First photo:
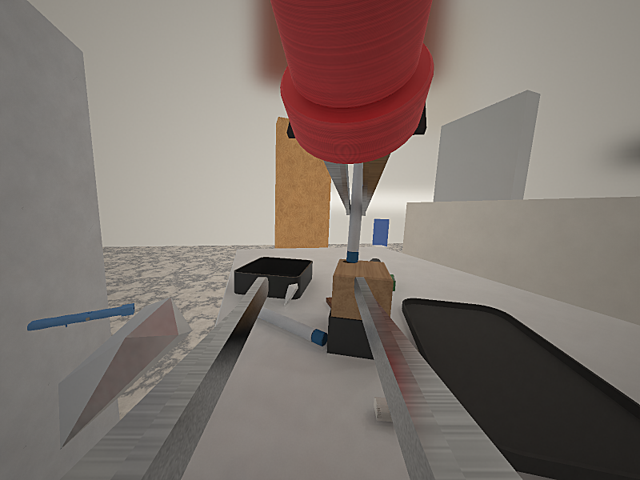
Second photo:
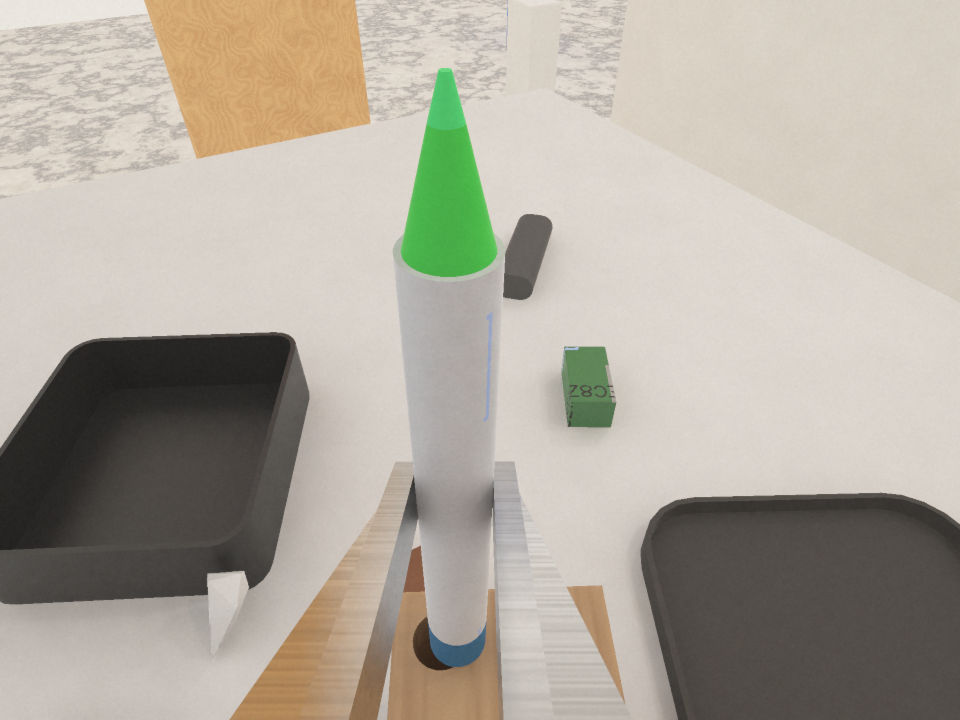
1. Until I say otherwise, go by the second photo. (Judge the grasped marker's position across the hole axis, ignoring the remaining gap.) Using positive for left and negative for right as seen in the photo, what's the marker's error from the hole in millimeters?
-4.0 mm
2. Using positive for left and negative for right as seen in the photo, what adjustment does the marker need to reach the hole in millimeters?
+4.0 mm
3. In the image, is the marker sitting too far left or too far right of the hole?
Right
